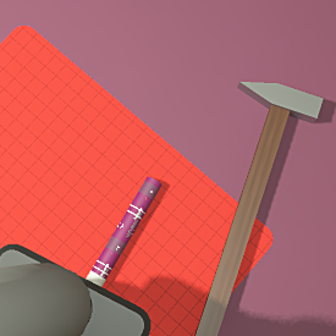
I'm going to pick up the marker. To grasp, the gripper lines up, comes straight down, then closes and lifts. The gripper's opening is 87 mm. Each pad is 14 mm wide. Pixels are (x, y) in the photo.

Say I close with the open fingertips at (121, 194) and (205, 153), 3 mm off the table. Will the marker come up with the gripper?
No.
